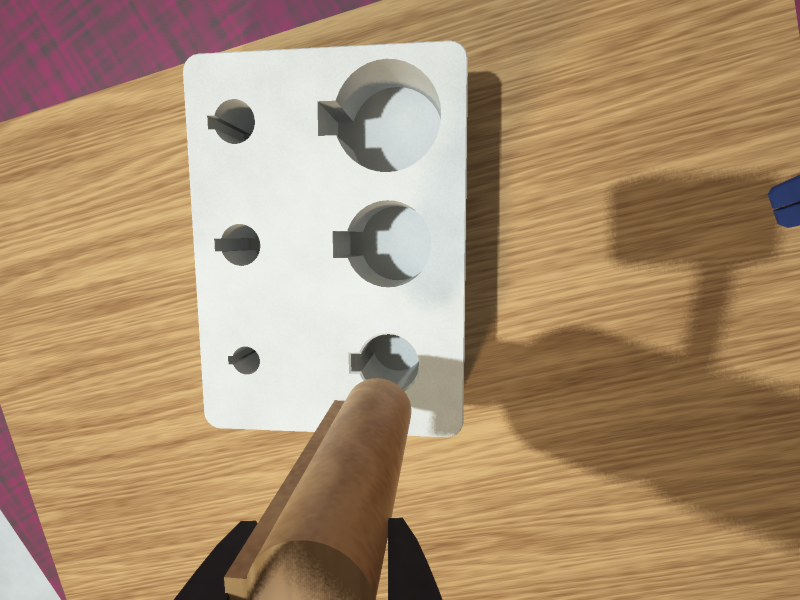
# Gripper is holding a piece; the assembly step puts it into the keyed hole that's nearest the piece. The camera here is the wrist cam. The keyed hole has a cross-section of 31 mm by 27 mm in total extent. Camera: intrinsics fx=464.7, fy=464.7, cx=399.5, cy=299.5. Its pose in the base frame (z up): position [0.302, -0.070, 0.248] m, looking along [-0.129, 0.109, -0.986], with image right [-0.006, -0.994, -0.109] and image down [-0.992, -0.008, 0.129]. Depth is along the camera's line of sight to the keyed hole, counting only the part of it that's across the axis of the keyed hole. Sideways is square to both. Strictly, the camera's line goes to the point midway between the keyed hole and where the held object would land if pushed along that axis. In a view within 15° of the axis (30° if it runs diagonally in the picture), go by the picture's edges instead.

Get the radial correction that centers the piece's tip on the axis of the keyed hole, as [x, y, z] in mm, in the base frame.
[7.9, 0.7, 0.0]

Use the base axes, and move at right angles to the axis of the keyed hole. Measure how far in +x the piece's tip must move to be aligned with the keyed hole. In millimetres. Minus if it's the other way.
7.9

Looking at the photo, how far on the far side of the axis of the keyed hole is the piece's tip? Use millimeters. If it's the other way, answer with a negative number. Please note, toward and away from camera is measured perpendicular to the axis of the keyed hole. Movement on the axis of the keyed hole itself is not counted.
6.9

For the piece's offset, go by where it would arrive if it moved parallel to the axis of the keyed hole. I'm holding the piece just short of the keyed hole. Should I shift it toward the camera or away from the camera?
I should shift it toward the camera.

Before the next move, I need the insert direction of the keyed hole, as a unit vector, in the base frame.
[0.00, 0.00, -1.00]

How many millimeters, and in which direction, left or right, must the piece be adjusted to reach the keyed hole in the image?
4.0 mm, left

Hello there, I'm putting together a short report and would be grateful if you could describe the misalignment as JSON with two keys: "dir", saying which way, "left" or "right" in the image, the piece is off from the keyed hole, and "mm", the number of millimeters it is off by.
{"dir": "right", "mm": 4.0}

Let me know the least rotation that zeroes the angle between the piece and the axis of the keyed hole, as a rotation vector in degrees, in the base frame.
[0, 3, 0]

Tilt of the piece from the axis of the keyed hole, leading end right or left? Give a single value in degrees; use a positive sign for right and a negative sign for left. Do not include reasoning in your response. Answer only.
-1

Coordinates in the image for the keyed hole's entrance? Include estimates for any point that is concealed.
(388, 363)

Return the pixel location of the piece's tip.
(378, 410)

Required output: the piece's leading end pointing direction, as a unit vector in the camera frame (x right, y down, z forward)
[0.11, -0.18, 0.98]

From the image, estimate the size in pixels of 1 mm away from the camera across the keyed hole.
2.1

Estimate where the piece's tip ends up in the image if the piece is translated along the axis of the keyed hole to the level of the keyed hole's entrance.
(390, 380)
